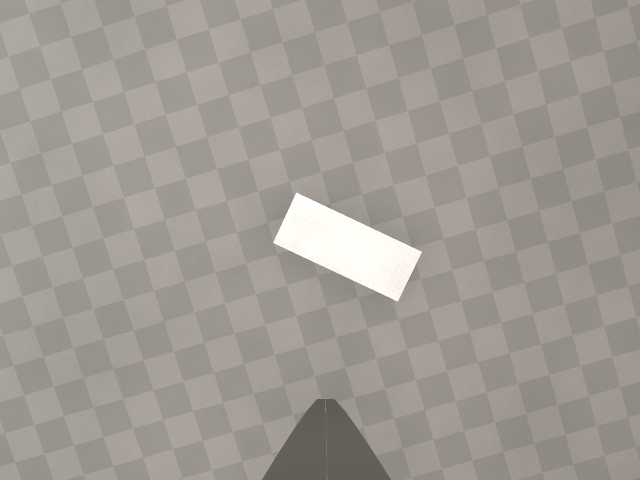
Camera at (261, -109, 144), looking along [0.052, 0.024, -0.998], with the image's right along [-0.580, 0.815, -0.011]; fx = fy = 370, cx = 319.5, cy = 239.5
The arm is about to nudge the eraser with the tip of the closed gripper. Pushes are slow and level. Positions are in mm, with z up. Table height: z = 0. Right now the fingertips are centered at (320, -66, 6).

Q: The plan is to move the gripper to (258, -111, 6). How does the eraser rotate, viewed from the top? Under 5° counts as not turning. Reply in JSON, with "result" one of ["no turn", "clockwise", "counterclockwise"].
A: {"result": "clockwise"}
